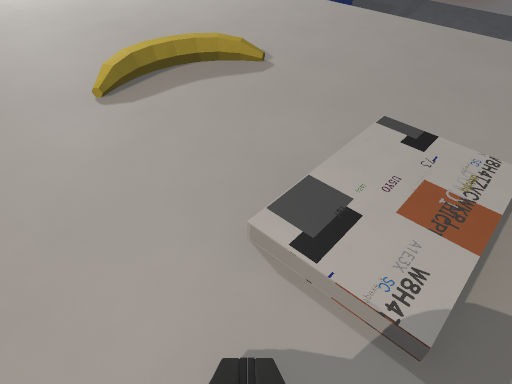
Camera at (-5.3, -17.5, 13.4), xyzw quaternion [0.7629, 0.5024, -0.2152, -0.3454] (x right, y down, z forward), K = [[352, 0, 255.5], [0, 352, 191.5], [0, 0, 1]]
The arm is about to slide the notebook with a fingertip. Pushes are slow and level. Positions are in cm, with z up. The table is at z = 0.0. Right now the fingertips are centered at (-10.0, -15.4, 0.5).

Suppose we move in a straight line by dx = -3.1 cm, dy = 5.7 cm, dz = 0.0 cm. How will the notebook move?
It slides along with almost no turn.
